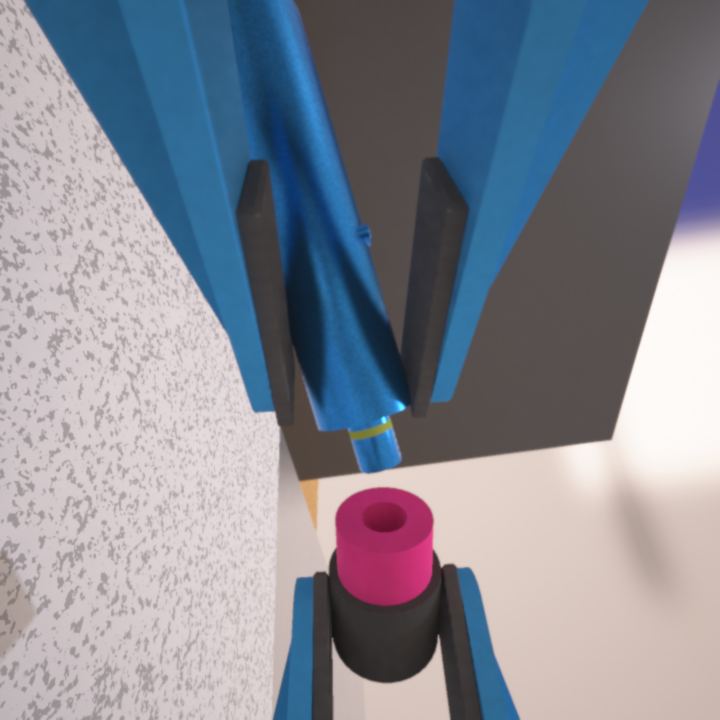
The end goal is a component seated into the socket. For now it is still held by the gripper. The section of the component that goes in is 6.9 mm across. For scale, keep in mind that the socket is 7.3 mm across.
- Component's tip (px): [381, 465]
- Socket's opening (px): [384, 516]
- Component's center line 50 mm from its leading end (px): [290, 160]
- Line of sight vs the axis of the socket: 51°
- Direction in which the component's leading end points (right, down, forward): [0.28, 0.96, 0.04]
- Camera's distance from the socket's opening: 7.2 cm
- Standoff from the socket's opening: 7.2 mm
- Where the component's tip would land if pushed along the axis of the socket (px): [381, 502]
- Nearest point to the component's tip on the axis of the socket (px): [383, 477]
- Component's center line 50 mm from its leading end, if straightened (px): [377, 111]
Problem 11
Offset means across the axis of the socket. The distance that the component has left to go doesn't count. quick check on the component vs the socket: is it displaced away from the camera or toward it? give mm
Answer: away from the camera, 3.4 mm
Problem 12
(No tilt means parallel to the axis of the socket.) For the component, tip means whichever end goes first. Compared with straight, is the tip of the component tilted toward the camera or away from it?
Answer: The tip is tilted 16° toward the camera.
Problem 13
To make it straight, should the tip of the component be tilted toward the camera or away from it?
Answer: The tip should be tilted 16° away from the camera.
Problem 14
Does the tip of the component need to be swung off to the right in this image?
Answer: No.
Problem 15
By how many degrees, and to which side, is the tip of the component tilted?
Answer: 16° to the right
